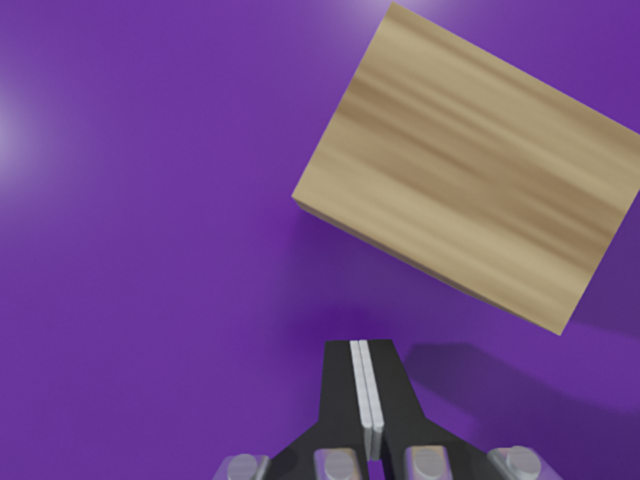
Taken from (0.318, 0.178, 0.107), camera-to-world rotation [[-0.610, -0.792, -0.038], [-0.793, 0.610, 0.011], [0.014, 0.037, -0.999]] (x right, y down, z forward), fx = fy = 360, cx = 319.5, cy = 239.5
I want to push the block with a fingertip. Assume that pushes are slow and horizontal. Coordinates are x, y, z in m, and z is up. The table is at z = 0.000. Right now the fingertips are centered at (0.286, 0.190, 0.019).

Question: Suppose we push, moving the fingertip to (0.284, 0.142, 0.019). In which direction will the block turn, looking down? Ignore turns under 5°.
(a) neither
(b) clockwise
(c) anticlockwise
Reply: c
